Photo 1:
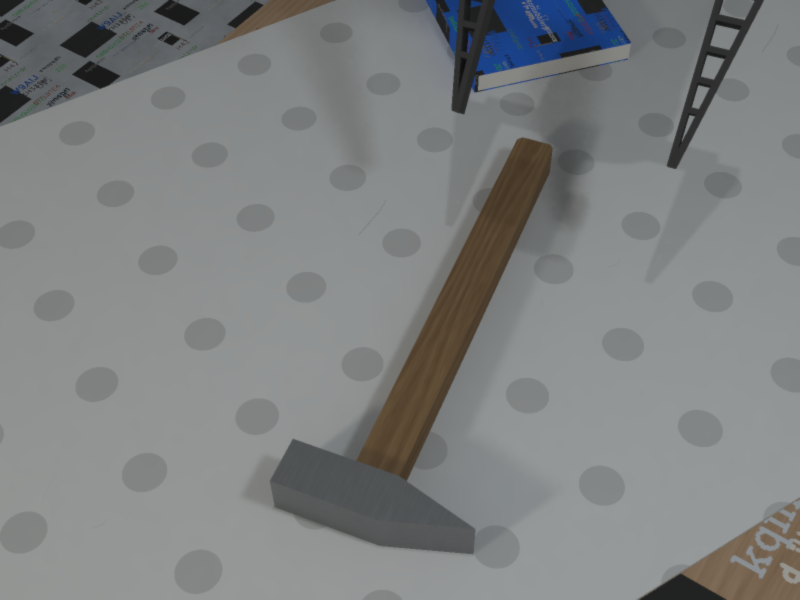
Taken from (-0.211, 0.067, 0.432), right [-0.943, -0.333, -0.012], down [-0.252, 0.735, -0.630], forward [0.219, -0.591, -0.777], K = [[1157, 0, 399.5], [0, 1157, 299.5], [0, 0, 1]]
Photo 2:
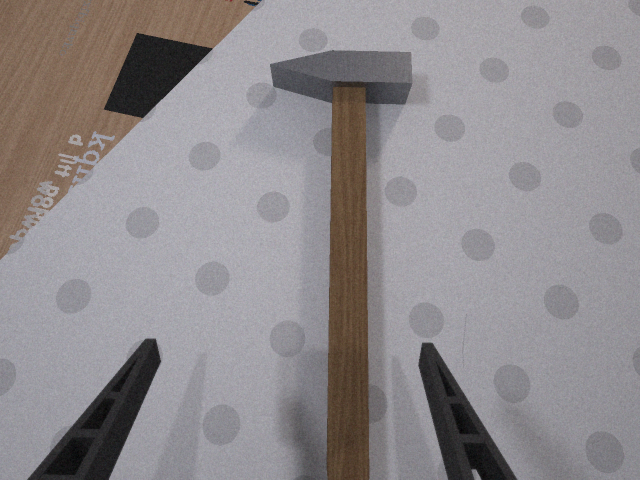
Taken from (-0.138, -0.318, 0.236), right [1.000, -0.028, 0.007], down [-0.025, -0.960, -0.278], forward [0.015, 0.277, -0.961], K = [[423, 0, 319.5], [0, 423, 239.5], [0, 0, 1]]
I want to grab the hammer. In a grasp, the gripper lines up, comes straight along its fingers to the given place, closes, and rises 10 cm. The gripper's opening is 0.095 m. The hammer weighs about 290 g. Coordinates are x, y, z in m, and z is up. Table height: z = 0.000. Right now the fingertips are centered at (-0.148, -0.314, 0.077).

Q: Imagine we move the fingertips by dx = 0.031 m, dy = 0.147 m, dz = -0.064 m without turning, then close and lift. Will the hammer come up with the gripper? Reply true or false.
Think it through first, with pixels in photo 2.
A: Open fingertips: (265, 101) and (423, 103)
Their height above the table: 0.013 m
Way in: clear.
The fingers overlap it by 0.010 m from their tips.
Width at the pads: 0.019 m
Once gripped, the pads press on it head-on.
Weight: about 290 g
Center of mass: (352, 101)
The pads can hold that.
Answer: true

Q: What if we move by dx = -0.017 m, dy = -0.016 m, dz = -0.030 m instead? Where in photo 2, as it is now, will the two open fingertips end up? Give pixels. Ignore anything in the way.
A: (139, 393) and (365, 396)
